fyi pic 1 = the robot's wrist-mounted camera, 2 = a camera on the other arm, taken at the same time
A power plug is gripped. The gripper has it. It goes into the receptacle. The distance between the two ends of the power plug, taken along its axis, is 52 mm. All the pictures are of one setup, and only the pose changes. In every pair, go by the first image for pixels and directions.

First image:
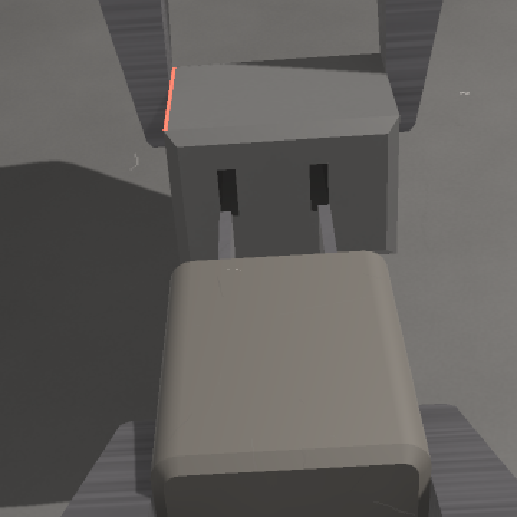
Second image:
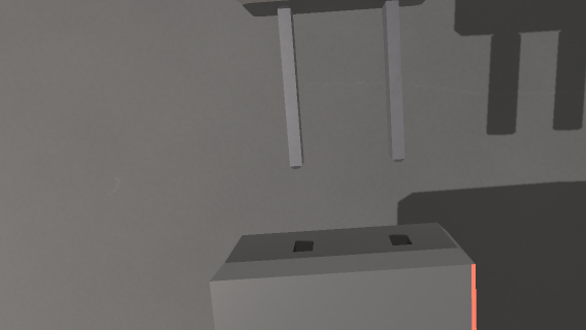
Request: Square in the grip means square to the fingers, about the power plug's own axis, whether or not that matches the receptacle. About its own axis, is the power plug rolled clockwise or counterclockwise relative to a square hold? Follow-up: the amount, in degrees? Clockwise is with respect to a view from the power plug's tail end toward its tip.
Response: 0 deg

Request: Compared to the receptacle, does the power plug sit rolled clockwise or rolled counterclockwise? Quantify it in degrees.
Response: 0 deg

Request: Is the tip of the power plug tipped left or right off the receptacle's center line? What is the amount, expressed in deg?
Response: 0 deg

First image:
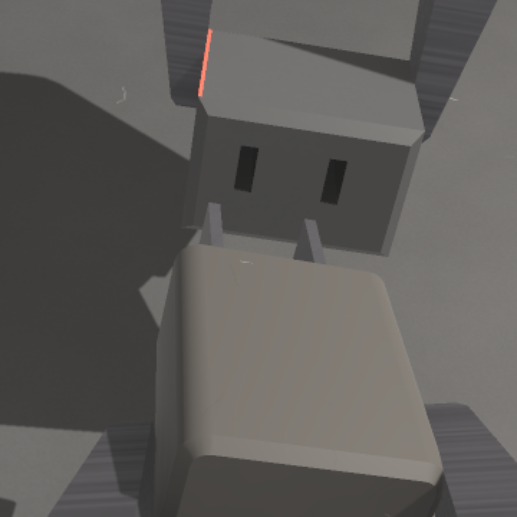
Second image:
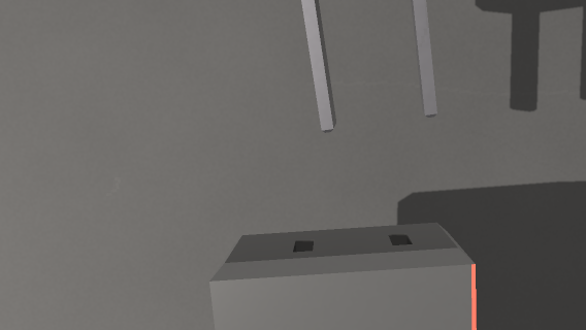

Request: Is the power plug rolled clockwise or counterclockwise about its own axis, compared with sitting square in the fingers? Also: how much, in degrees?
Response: clockwise, 17 deg

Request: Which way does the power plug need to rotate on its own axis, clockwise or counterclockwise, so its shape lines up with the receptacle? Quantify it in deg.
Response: counterclockwise, 4 deg

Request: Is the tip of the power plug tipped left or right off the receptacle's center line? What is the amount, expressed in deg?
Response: left, 6 deg

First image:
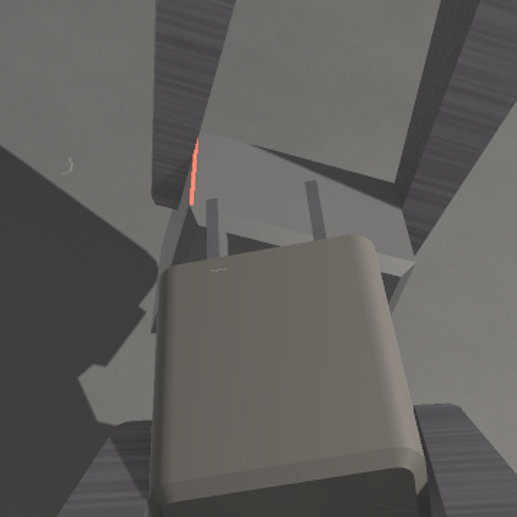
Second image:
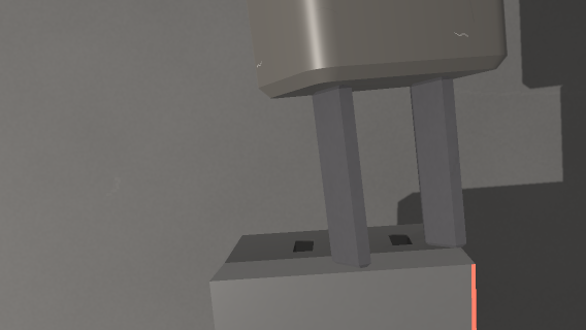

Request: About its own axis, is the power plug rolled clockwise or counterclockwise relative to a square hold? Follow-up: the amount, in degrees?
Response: counterclockwise, 7 deg

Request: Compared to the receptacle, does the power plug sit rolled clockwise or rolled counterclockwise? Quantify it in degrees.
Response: counterclockwise, 27 deg

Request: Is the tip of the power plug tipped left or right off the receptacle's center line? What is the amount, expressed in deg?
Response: left, 2 deg

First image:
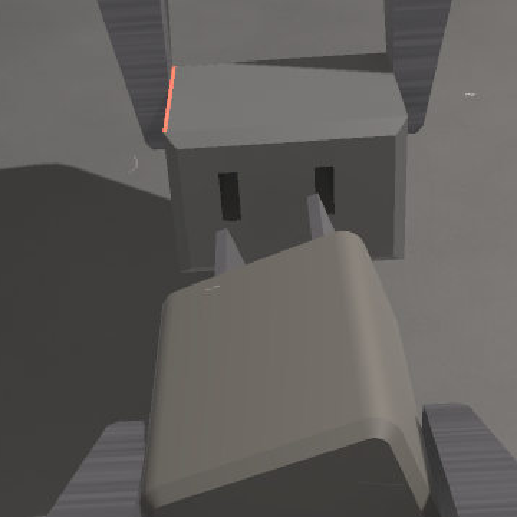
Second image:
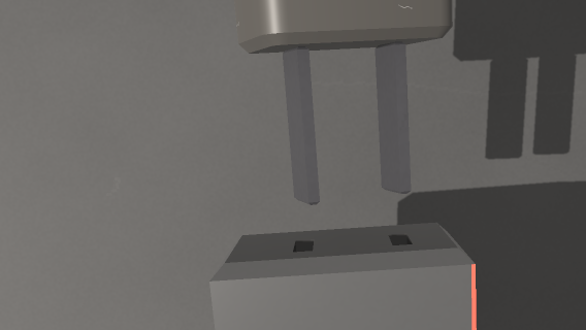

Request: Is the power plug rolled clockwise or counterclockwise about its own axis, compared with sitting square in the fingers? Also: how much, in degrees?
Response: counterclockwise, 20 deg

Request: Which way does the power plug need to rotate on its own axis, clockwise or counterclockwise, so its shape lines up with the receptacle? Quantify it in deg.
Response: clockwise, 20 deg

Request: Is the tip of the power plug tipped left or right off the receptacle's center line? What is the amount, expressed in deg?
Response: 0 deg
